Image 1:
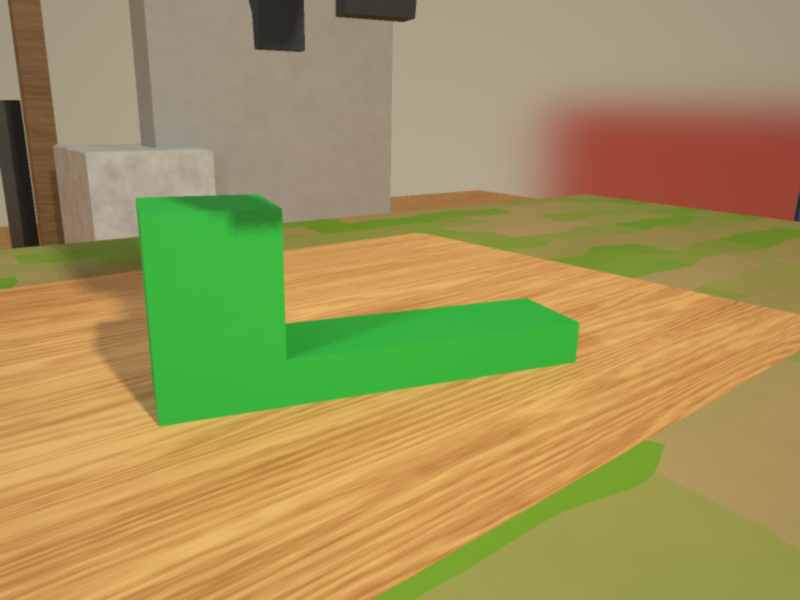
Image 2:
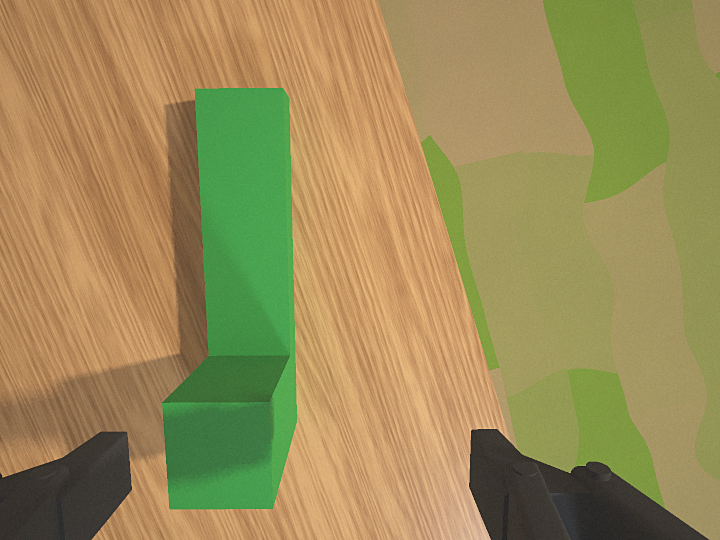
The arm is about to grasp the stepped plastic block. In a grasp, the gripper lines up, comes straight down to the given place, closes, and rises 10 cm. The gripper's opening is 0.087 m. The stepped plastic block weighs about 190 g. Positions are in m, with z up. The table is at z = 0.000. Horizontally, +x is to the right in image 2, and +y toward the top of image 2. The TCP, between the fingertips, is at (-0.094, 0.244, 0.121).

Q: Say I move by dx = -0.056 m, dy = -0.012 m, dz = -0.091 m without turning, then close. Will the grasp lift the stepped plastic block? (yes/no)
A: yes
